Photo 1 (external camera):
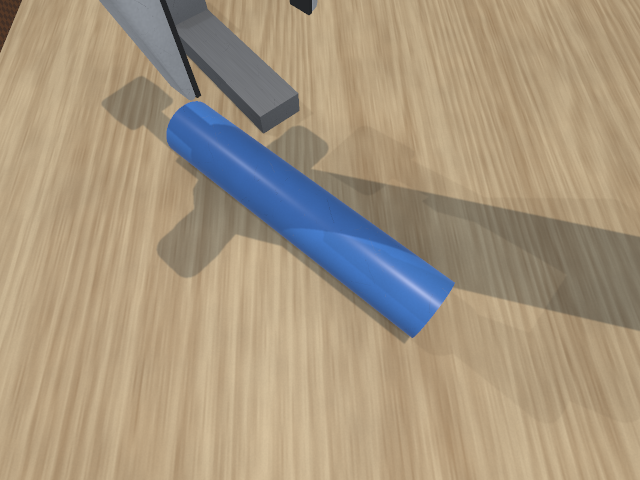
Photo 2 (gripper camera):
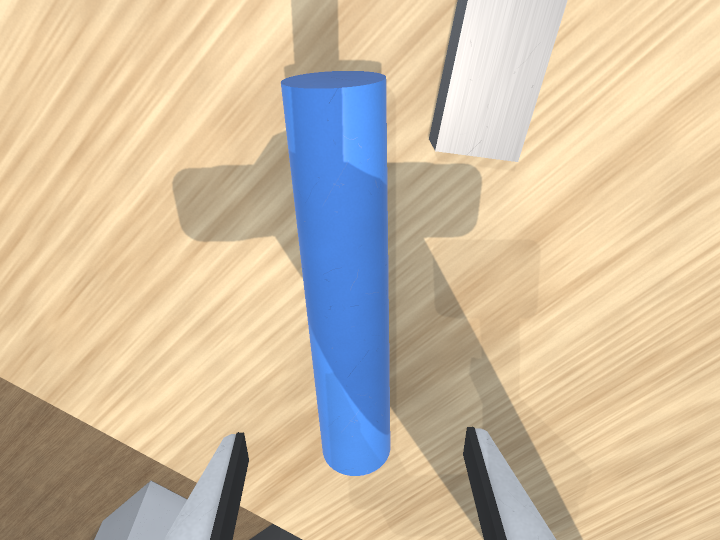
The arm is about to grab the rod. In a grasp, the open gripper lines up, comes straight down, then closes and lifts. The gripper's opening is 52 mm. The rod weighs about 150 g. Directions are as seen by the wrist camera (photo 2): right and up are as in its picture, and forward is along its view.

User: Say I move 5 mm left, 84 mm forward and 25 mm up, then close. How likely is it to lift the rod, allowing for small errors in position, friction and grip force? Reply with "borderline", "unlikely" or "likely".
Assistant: borderline

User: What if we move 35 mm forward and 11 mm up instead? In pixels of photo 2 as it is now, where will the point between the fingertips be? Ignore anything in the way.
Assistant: (355, 367)

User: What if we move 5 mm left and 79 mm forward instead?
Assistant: (345, 373)

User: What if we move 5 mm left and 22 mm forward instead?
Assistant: (339, 415)

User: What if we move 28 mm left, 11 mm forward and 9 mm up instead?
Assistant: (250, 392)

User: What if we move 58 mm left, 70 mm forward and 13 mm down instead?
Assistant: (204, 413)

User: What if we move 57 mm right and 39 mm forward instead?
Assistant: (534, 399)

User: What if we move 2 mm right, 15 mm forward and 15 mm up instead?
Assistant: (363, 367)
